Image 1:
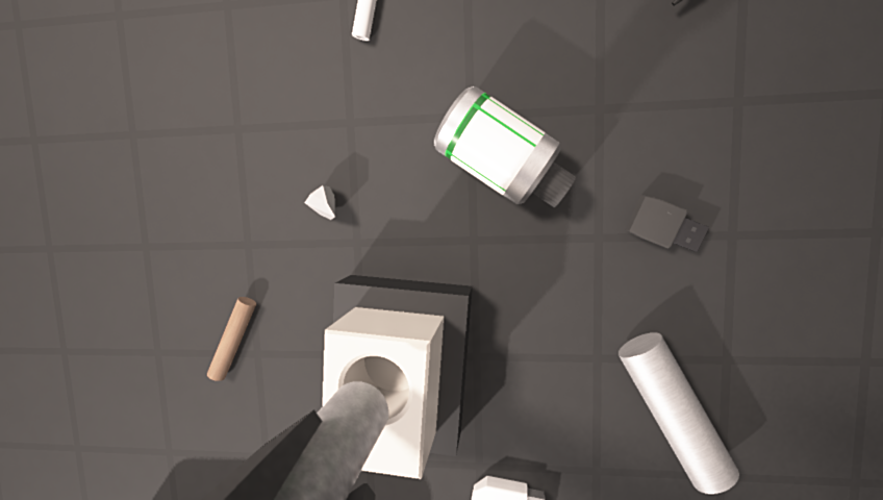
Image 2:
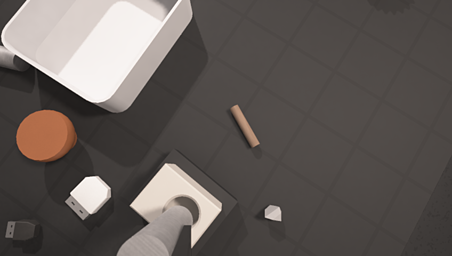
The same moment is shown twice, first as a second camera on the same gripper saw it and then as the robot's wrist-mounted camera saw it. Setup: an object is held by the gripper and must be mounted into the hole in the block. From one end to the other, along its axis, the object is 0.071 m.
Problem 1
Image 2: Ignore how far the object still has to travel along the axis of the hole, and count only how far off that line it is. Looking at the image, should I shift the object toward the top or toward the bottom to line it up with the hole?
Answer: Shift it toward the top of the image.
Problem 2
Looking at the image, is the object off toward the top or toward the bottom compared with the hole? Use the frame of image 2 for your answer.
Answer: It's off toward the bottom of the image.
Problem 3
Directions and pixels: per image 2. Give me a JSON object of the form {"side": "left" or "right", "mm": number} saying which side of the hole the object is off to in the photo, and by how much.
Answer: {"side": "right", "mm": 0.8}
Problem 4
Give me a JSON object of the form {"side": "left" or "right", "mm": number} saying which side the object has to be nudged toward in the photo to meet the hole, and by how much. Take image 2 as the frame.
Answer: {"side": "left", "mm": 0.8}
